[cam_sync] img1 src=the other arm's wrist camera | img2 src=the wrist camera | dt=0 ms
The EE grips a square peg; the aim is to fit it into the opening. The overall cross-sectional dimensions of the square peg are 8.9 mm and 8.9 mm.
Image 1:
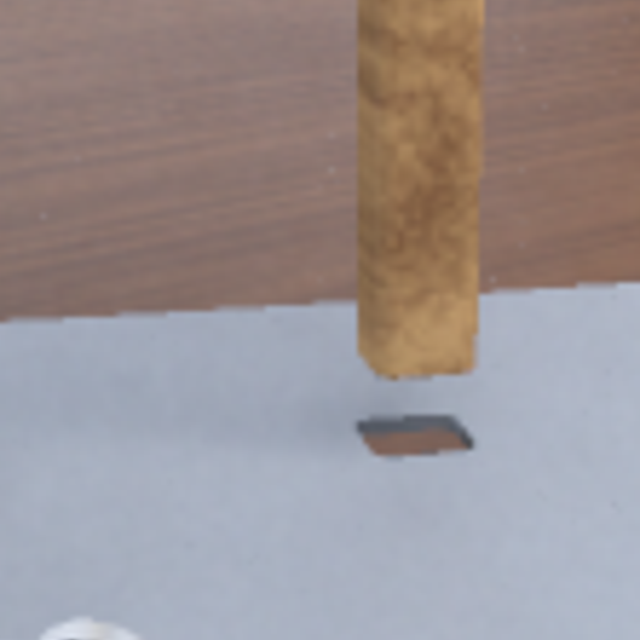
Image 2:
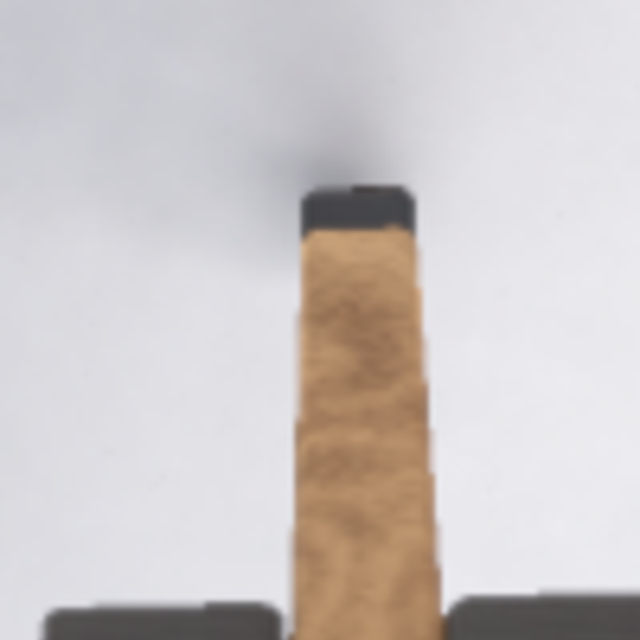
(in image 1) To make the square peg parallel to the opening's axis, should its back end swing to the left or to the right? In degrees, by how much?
0 degrees

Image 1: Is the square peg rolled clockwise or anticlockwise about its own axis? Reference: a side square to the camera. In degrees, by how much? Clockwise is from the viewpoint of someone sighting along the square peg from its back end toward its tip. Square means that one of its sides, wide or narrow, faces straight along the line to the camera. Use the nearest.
Anticlockwise, 15 degrees
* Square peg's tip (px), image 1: (415, 360)
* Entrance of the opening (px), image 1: (414, 435)
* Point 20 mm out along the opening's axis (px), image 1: (418, 210)
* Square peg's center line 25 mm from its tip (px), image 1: (418, 70)
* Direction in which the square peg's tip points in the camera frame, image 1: [-0.02, 0.98, 0.21]
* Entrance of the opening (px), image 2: (358, 241)
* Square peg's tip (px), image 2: (360, 282)
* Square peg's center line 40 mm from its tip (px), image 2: (366, 586)
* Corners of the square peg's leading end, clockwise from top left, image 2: (300, 230), (417, 226), (418, 332), (304, 335)
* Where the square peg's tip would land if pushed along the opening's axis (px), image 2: (358, 241)
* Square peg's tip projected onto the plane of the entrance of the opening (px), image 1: (414, 435)

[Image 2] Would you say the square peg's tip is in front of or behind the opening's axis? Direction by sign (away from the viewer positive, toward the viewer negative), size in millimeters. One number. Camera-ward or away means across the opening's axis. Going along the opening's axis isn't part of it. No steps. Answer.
0
